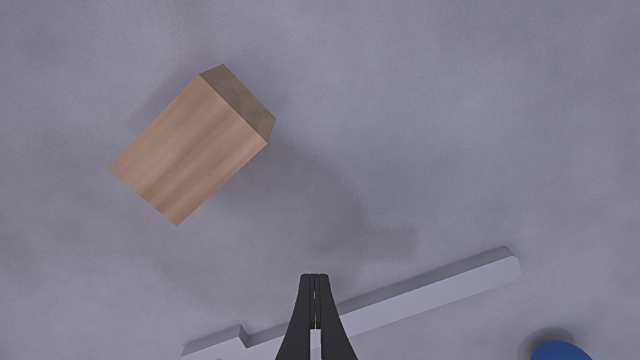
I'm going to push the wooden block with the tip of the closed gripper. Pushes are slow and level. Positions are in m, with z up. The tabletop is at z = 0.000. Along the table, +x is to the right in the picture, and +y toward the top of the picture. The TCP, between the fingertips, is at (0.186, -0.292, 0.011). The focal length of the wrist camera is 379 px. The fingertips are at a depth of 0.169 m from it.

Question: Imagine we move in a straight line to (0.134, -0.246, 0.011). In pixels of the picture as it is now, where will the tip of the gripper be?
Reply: (181, 182)

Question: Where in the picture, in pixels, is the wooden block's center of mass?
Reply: (201, 141)

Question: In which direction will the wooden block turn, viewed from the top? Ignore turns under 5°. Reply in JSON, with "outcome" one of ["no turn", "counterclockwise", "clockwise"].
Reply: {"outcome": "clockwise"}

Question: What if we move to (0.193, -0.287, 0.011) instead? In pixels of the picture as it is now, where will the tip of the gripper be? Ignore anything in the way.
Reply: (329, 267)

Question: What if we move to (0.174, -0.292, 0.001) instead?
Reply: (288, 263)
